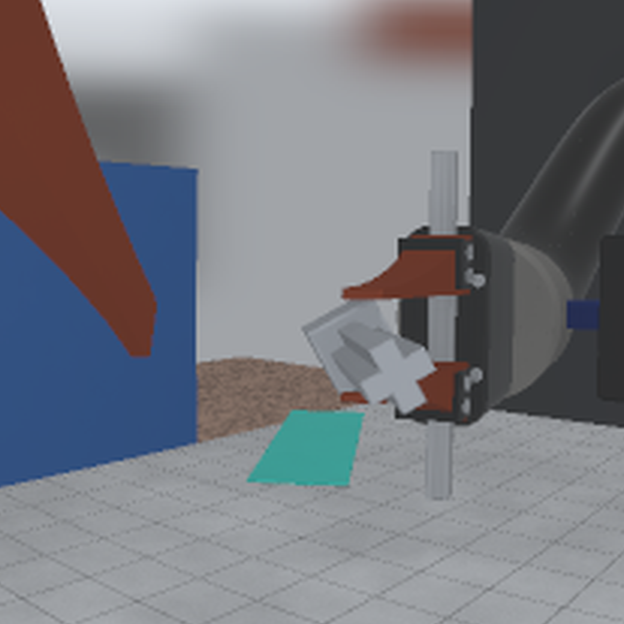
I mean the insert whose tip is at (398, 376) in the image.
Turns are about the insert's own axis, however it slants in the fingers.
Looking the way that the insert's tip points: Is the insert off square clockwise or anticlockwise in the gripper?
clockwise
